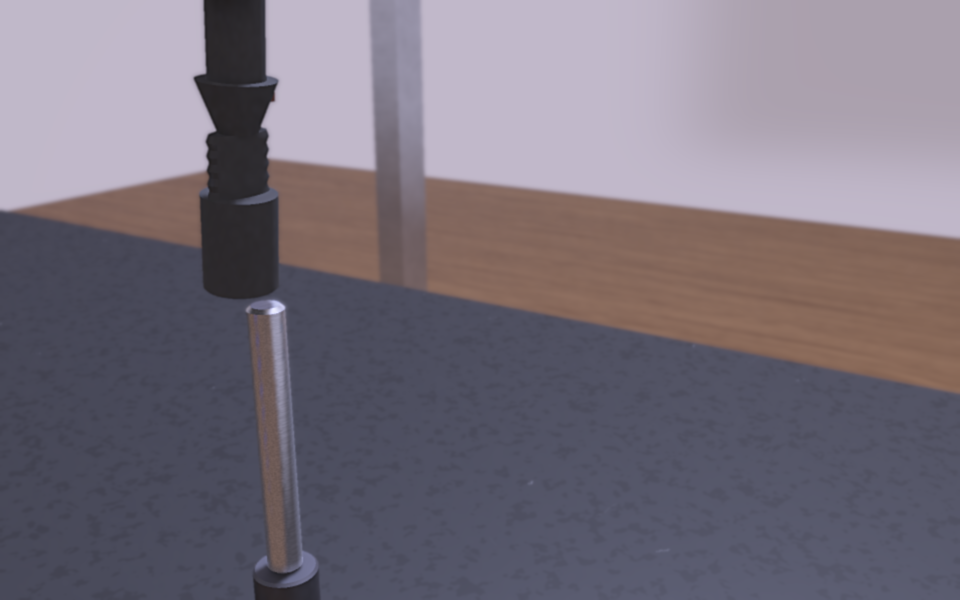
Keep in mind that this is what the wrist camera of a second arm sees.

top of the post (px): (265, 304)
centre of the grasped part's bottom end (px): (241, 285)
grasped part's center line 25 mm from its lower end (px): (238, 163)
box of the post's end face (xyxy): [250, 300, 280, 309]
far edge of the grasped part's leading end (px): (240, 272)
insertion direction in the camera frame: [0.01, 0.95, 0.31]
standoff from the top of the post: 3.9 mm
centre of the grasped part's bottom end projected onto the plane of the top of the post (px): (243, 304)
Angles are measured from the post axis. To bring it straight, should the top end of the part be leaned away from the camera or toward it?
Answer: Lean it 5 degrees away from the camera.
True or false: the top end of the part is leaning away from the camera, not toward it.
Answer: False
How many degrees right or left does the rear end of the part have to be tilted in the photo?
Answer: 3° left.
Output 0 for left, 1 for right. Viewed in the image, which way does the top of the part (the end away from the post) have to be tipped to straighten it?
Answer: 0
